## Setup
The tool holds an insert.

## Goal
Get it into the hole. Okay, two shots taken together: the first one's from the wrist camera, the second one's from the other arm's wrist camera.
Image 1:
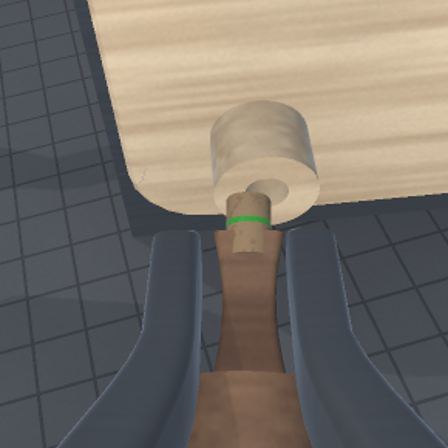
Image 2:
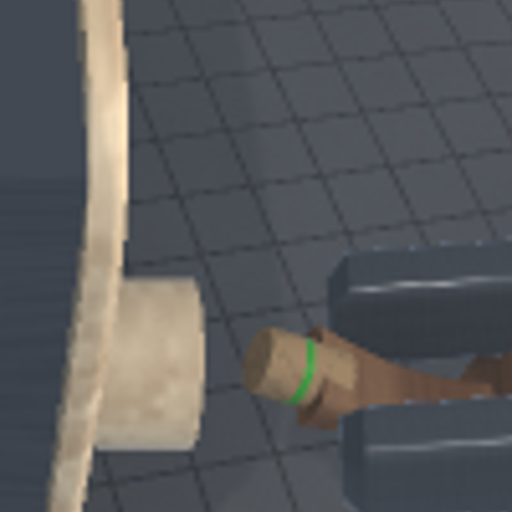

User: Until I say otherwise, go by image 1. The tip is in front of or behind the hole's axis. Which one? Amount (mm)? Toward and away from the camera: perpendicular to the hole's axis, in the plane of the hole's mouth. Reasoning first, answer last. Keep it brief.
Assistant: Image 1: tip at (248, 199), hole at (266, 192)
Image 2: tip at (257, 358), hole at (190, 364)
Let g be the gap along the axis, d the offset away from image 1's camera, and s the offset to the right in image 1
s ≈ -2.6 mm
In image 1 it looks 0.5 mm out along the axis: 0.77 g + 0.64 d + 0.01 s = 0.5
In image 2 it looks 5.8 mm out along the axis: 0.99 g - 0.13 d - 0.09 s = 5.8
Solving: g = 4.9 mm, d = -5.1 mm
Final answer: in front, 5.1 mm
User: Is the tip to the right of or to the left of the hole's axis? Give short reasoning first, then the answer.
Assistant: Tip at (248, 199), hole at (266, 192)
Gap along the axis ≈ 5.0 mm
Pushed straight in, it lands at (245, 171)
Its miss has a component of 18.7 px to the left
Scale that way ≈ 7.06 px/mm
Offset = 18.7 / 7.06 = 2.6 mm
Final answer: left
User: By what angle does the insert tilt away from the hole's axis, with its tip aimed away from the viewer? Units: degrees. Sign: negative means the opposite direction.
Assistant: -19
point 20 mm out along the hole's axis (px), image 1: (284, 314)
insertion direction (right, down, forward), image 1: [-0.03, -0.69, 0.73]
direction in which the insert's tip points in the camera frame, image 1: [0.03, -0.89, 0.46]
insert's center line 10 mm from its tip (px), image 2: (356, 390)
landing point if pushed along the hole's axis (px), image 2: (200, 357)
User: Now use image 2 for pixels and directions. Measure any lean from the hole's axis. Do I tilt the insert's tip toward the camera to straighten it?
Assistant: No.
